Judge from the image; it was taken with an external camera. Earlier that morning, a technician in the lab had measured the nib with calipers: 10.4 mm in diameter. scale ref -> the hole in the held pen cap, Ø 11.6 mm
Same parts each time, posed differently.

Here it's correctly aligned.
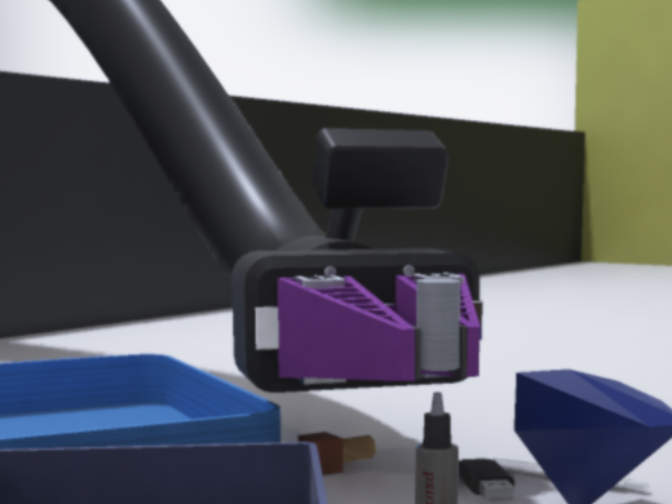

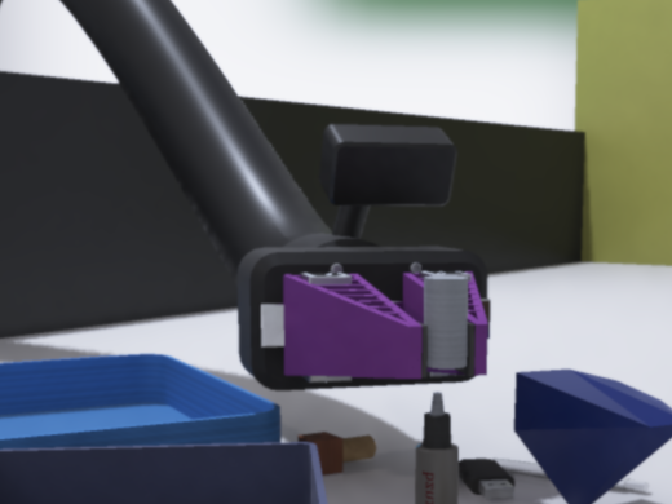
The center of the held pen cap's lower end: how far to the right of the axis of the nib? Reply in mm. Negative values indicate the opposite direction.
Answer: 3
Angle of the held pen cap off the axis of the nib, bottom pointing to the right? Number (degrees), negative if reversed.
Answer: -0.2
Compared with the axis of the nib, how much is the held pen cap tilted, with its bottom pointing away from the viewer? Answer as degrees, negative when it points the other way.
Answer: -0.1

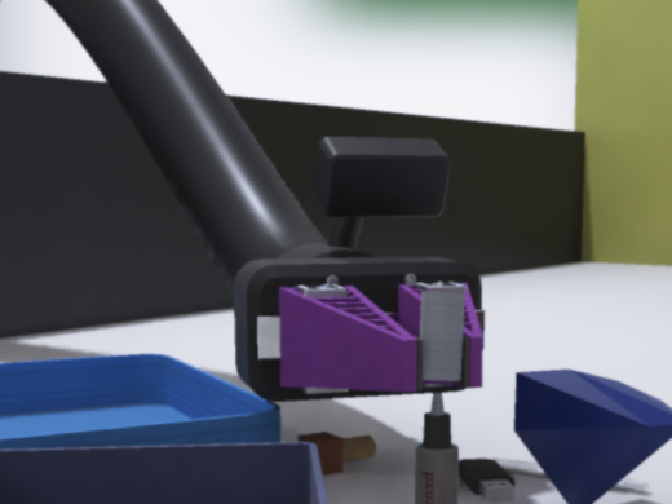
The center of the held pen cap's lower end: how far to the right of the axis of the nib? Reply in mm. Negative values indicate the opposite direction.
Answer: 1
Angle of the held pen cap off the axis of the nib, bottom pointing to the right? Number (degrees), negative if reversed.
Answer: -2.1
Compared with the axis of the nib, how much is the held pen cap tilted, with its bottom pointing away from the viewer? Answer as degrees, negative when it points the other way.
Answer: -6.8

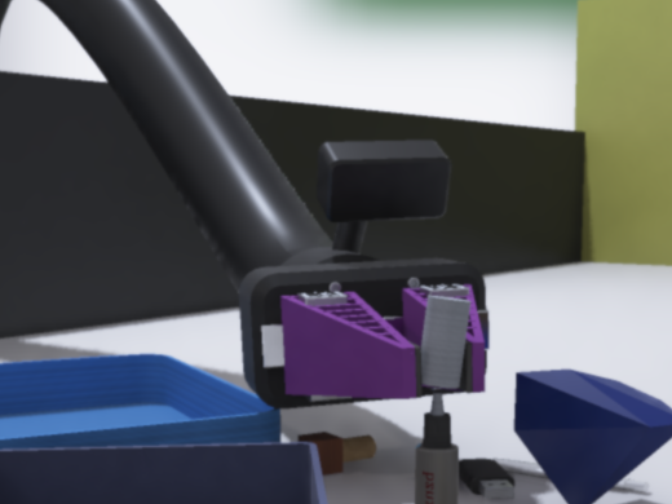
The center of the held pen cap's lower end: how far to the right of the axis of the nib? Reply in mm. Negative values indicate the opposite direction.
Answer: 0
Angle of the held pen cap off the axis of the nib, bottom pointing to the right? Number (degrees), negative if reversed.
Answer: -7.1
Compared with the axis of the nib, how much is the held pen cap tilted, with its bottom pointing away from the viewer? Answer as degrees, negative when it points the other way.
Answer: -2.9

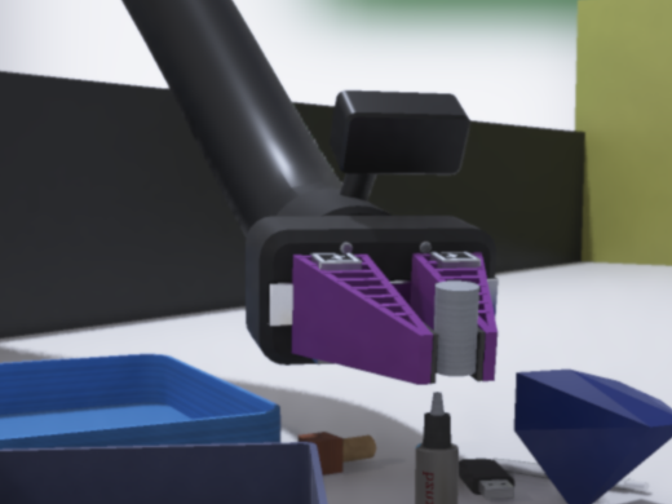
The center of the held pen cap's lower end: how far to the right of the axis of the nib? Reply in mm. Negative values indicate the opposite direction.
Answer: 6
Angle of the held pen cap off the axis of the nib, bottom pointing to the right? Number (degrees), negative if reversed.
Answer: -1.4
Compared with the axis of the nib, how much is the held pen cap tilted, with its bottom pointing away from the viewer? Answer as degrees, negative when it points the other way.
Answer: 7.7

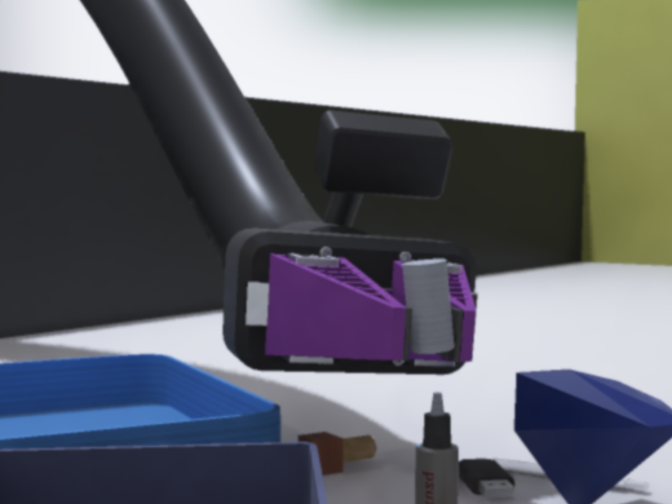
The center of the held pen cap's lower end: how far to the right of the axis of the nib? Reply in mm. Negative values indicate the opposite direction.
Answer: -2
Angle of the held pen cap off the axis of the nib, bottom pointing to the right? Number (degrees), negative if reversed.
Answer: 5.8
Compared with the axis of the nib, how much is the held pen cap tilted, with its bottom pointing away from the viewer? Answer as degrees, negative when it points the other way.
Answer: 1.7

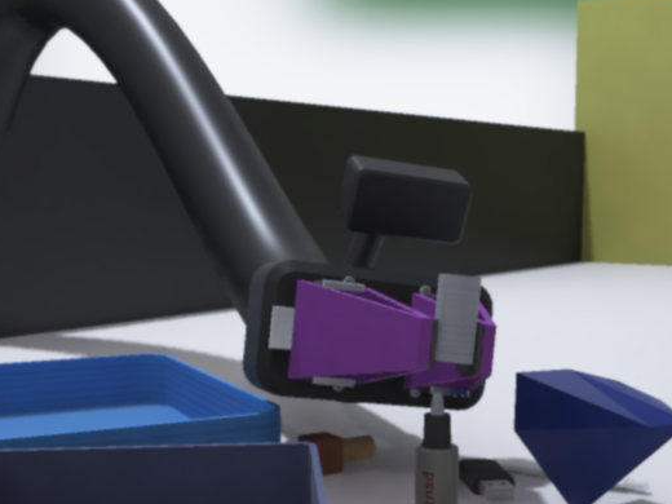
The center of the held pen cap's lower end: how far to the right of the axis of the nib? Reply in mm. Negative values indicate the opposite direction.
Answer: 5
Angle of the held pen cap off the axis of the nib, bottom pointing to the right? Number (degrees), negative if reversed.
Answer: -5.4
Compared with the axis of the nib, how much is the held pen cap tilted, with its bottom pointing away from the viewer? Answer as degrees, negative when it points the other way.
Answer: -7.7

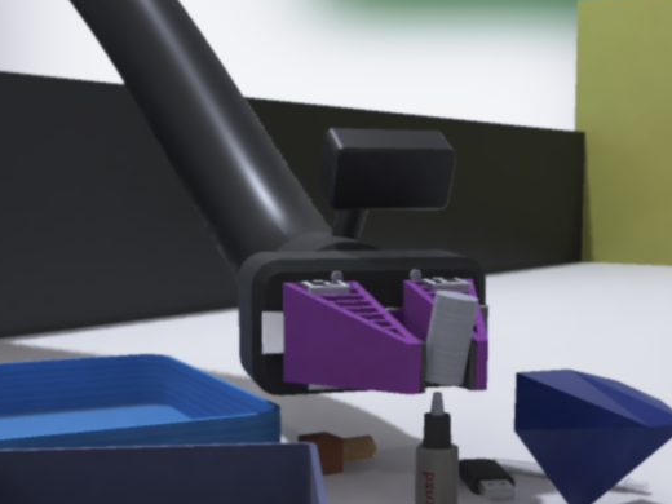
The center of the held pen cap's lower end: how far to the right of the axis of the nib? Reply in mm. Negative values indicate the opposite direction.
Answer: 1
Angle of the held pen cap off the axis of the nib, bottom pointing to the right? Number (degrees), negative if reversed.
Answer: -10.0
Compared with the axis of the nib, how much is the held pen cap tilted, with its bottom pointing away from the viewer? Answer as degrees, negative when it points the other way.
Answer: 3.0
